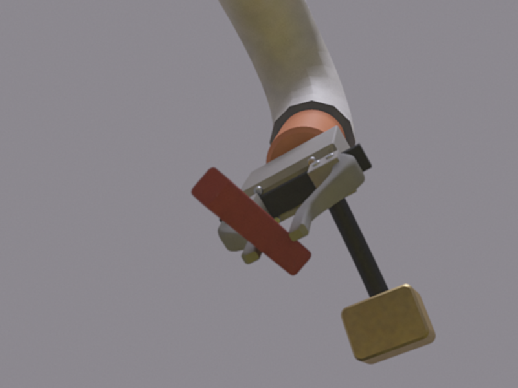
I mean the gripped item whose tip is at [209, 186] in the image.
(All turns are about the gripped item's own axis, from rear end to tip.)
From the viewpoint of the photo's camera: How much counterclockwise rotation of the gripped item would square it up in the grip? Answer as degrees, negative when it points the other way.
-28
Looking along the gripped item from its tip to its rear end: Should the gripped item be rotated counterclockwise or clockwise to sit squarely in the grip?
clockwise
